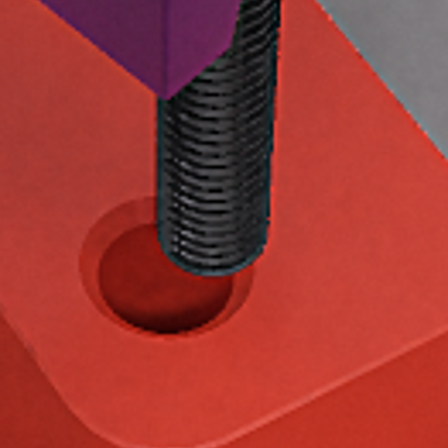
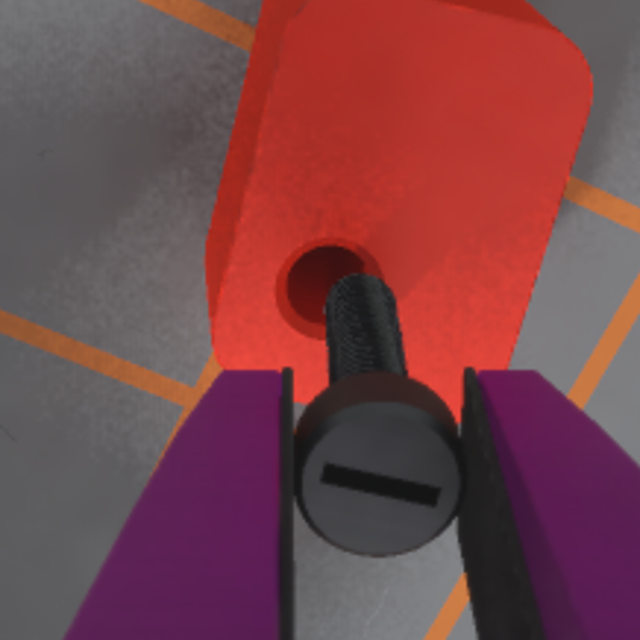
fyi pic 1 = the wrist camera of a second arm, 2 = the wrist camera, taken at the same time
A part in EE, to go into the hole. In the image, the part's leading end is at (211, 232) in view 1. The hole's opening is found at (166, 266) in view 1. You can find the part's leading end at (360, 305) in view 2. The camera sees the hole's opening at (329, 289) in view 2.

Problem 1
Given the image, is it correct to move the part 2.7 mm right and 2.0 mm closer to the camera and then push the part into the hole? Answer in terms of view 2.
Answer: Not yet. That move goes the wrong way. Swing the part's rear end 4.2 degrees right, pivoting on its tip. Move the part 2.7 mm left and 2.0 mm closer to the camera. Then slide it straight in.
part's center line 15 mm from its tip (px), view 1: (215, 99)
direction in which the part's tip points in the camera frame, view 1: [0.00, 0.43, 0.90]
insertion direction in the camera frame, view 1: [-0.05, 0.48, 0.88]
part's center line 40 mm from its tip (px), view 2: (378, 470)
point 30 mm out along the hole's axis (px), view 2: (361, 401)
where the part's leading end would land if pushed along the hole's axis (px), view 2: (358, 298)
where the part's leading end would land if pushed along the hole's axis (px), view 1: (210, 249)
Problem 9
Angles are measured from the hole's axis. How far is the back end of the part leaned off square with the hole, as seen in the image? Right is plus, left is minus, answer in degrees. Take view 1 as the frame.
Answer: -2.7°
